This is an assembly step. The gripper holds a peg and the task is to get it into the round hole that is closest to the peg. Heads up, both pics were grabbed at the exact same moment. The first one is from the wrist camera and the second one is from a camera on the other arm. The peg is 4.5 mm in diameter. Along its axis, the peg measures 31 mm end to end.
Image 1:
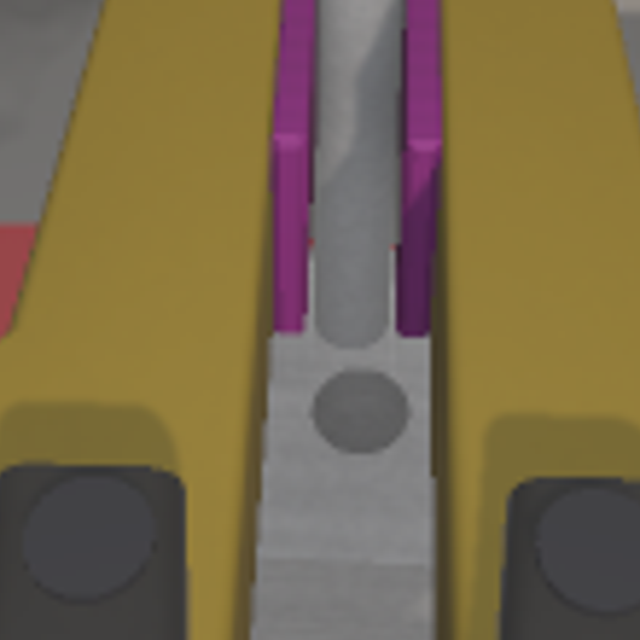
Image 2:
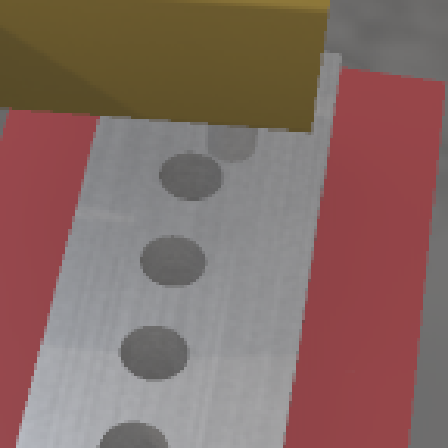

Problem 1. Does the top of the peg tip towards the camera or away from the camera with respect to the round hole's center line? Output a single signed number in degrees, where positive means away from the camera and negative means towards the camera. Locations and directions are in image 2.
0.0
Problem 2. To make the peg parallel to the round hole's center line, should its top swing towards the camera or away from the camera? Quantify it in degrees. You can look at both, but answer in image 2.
0.0°
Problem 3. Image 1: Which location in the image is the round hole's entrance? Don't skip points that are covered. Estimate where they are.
(360, 410)
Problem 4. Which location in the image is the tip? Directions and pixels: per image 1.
(351, 317)
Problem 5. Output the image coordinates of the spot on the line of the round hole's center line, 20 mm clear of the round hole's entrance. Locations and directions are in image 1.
(368, 181)
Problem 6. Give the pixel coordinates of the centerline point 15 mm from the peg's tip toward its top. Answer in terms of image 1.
(356, 143)
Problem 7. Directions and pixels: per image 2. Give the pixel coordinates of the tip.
(231, 143)
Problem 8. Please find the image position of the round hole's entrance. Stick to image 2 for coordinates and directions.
(191, 176)
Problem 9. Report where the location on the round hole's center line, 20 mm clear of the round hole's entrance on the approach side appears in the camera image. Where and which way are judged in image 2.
(203, 17)
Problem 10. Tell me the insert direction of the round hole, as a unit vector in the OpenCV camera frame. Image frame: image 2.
[-0.06, 0.67, 0.74]
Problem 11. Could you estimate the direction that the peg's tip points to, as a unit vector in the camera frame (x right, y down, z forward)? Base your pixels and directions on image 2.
[-0.06, 0.67, 0.74]
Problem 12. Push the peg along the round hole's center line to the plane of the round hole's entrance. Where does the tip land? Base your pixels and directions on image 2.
(228, 175)
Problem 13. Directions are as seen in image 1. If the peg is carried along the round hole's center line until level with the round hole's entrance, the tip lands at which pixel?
(350, 362)
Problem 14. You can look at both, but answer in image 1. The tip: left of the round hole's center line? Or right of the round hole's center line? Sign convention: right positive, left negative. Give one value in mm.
-0.7
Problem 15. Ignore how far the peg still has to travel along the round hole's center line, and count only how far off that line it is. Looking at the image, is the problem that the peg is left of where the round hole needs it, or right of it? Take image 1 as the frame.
It's left of it.
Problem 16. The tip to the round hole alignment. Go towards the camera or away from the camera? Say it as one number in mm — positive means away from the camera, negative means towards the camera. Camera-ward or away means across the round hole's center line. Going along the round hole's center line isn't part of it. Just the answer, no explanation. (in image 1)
-3.3
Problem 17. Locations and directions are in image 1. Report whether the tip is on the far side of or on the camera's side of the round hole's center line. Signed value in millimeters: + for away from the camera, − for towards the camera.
3.3
